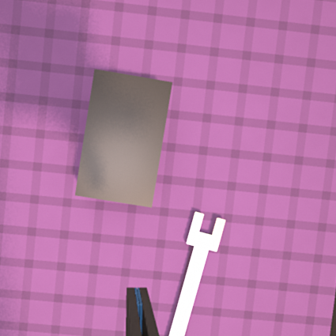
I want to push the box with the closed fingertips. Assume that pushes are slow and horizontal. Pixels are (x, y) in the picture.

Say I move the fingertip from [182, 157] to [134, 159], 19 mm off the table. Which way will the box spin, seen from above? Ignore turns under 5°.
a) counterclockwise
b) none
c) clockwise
c
